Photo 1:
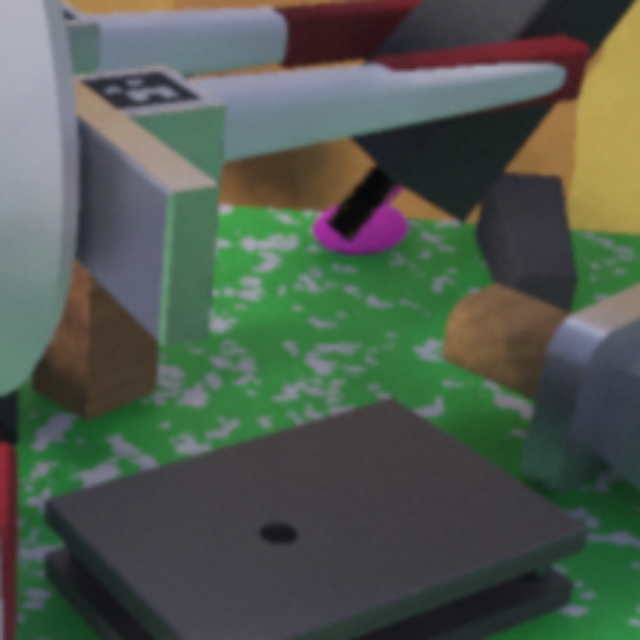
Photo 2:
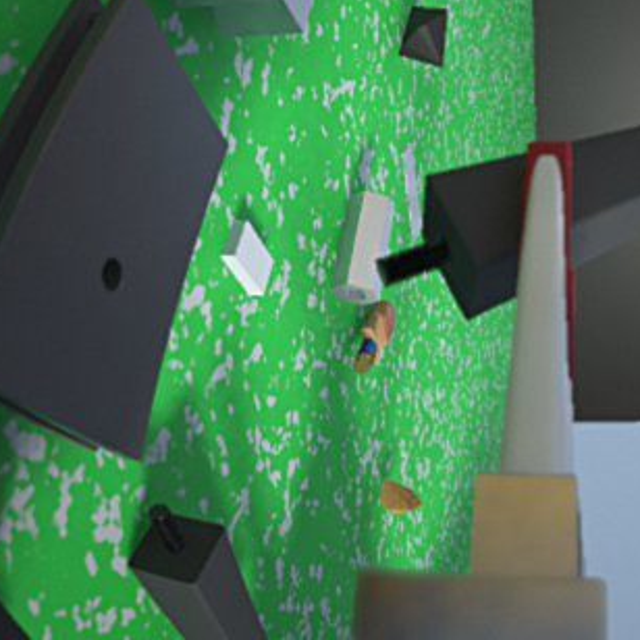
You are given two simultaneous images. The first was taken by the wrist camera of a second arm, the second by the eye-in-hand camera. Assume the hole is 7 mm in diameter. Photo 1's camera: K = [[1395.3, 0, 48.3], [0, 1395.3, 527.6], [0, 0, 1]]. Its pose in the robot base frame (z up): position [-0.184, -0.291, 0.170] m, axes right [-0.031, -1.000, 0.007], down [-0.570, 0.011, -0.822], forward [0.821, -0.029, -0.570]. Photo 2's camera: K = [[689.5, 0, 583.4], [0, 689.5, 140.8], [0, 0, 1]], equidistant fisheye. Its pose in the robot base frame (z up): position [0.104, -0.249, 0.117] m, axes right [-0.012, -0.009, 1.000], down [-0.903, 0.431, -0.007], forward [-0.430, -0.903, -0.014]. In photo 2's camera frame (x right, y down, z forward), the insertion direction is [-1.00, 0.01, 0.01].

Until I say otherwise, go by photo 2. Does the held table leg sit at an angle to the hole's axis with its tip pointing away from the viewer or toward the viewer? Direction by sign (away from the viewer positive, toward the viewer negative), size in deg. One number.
-28
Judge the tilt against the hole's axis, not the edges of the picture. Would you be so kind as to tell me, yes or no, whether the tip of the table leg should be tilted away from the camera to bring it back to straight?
Yes
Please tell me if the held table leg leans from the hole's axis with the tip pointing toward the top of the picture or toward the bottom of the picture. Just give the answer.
Down
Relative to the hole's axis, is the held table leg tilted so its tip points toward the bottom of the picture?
Yes
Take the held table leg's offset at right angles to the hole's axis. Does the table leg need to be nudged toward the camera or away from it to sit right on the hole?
Toward it
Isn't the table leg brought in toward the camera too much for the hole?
No
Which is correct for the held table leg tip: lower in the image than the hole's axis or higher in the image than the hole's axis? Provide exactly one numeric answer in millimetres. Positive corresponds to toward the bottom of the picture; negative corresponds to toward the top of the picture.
-4
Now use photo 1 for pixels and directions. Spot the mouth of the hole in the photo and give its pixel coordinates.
(278, 532)
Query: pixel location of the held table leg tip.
(338, 231)
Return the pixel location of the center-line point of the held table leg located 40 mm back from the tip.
(512, 25)
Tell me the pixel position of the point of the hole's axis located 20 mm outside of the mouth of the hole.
(289, 442)
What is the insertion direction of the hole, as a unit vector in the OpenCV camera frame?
[-0.01, 0.82, 0.57]
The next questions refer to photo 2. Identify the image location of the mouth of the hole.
(113, 274)
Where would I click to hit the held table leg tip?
(380, 273)
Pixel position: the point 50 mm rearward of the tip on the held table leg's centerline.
(607, 191)
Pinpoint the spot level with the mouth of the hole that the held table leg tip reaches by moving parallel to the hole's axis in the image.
(120, 257)
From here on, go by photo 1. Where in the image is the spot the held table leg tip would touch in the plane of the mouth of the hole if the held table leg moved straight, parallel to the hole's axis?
(299, 528)
